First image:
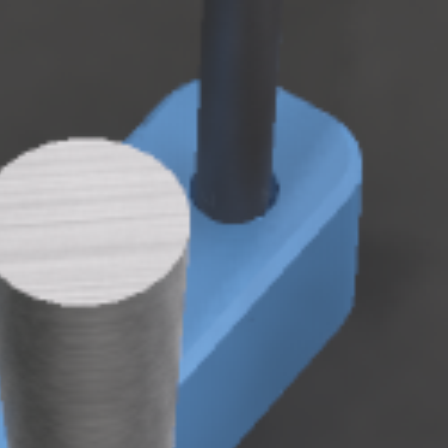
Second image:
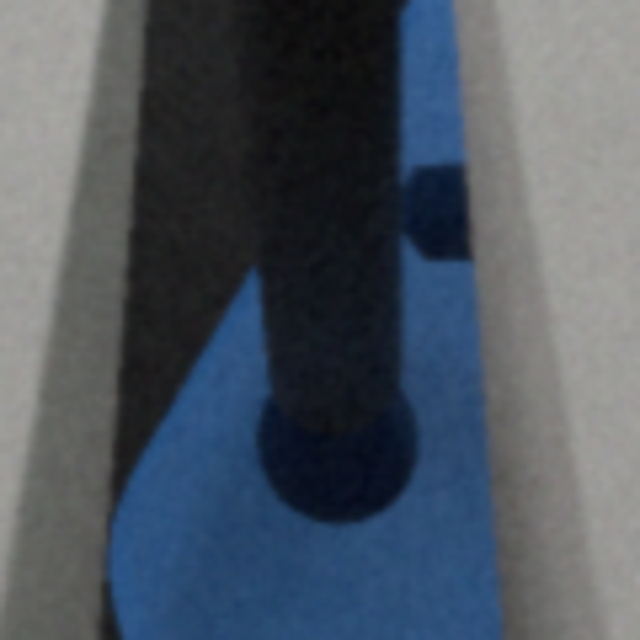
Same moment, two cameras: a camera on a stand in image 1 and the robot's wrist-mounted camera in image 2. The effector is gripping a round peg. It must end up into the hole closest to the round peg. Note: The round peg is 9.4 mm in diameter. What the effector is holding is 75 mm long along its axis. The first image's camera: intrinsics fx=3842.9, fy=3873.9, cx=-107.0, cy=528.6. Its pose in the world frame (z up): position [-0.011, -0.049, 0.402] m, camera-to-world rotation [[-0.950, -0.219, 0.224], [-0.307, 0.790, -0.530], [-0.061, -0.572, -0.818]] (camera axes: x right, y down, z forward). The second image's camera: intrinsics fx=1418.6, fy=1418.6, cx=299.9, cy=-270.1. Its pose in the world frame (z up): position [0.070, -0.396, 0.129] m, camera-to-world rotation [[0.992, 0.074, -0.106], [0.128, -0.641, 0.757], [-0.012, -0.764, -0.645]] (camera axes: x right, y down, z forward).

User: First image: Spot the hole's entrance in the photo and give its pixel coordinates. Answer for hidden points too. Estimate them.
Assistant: (234, 188)

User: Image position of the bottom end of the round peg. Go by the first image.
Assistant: (232, 198)

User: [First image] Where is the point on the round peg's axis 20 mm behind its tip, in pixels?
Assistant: (237, 97)

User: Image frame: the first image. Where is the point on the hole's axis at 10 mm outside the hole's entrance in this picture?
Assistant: (234, 136)

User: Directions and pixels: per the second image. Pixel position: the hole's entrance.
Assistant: (338, 437)

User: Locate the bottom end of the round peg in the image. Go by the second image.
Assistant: (334, 373)

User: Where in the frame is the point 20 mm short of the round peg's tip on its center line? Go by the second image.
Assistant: (326, 207)

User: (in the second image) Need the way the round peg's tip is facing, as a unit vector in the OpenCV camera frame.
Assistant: [0.04, 0.79, 0.61]

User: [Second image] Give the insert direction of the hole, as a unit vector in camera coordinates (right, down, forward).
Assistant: [0.01, 0.76, 0.65]

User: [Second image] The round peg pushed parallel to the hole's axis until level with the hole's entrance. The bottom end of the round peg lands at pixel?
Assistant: (334, 388)

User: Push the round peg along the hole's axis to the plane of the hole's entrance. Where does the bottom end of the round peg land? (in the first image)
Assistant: (231, 209)

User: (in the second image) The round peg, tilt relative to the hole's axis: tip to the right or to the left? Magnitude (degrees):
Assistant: 2 degrees right

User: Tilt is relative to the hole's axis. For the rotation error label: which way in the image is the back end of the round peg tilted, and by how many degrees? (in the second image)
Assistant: Left, 2°

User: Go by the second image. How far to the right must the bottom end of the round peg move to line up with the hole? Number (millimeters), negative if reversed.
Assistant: 0.3

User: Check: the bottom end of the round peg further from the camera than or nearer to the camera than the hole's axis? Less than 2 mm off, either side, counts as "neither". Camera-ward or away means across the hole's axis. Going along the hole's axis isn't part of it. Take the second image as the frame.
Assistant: further

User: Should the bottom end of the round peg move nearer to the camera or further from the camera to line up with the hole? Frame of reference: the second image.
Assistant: nearer

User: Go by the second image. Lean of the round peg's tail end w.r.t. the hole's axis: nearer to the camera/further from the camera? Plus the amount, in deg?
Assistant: 3 degrees further

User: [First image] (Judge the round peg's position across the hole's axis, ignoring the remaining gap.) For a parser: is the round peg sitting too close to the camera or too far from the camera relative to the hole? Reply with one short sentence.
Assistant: It is too close to the camera.

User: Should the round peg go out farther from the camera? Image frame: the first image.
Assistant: Yes
